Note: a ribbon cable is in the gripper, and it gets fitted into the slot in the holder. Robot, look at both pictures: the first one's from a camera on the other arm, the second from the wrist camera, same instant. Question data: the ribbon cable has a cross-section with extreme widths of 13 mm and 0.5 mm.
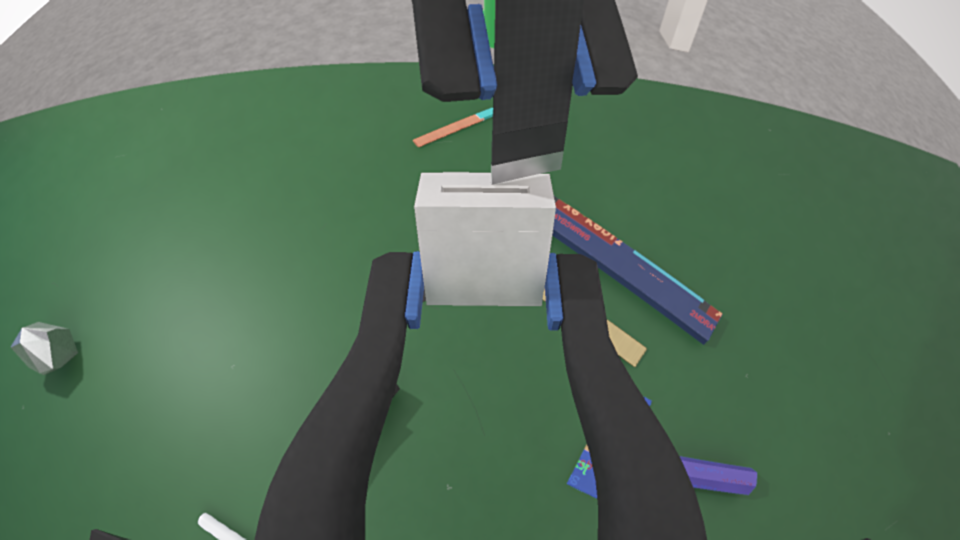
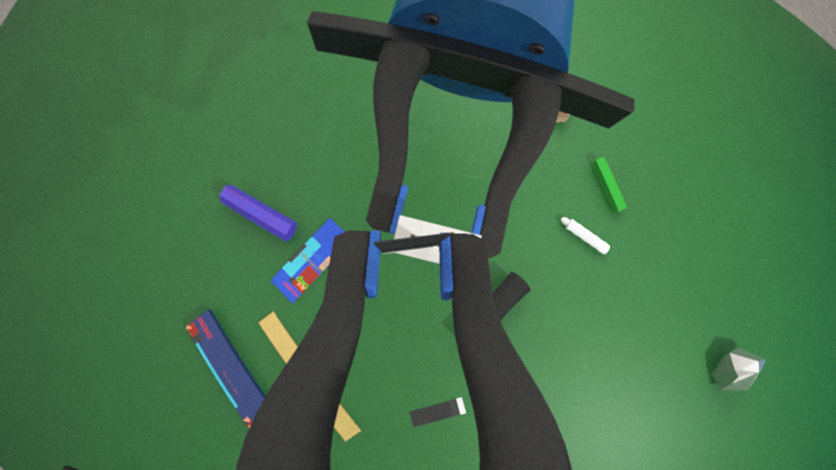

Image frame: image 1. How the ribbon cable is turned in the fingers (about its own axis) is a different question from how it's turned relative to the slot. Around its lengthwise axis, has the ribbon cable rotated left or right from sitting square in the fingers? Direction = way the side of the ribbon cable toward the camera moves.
right

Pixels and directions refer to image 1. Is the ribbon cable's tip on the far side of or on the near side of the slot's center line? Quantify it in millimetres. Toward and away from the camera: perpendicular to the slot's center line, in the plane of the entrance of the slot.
far side, 3.8 mm

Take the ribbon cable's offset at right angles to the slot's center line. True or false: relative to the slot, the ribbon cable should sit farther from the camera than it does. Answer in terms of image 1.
False

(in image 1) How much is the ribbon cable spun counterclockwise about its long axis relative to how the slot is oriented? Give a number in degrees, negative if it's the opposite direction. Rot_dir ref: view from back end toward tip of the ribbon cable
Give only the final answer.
21.0

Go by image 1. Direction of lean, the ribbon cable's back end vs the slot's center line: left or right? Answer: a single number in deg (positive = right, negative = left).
0.6

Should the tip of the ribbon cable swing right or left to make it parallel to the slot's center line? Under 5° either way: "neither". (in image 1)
neither

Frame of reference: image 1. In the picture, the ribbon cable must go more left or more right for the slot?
More left

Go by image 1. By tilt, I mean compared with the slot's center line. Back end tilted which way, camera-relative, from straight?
Toward the camera.
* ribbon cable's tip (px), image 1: (526, 175)
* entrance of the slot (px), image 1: (485, 188)
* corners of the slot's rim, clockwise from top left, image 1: (443, 186), (527, 186), (528, 192), (442, 191)
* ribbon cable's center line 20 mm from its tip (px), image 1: (535, 70)
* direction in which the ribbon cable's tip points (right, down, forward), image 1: [0.00, 0.63, 0.78]
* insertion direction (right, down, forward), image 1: [0.00, 0.70, 0.71]
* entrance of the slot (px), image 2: (436, 243)
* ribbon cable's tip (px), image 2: (407, 250)
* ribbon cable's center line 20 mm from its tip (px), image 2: (409, 245)
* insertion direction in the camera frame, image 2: [-0.03, -0.01, 1.00]
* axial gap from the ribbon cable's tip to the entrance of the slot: 0.5 mm
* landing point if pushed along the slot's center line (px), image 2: (407, 249)
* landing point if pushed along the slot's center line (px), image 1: (526, 178)
